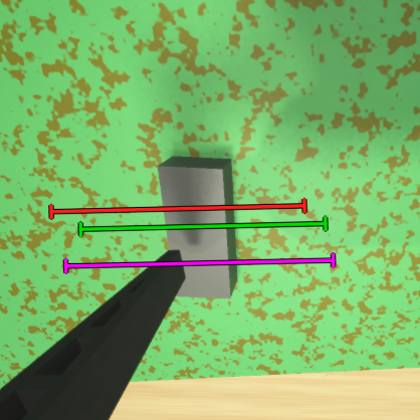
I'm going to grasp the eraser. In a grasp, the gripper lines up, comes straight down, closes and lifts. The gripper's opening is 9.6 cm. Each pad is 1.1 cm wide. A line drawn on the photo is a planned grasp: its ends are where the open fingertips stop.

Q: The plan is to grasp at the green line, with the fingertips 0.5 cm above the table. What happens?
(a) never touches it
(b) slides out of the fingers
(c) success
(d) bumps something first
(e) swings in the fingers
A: c
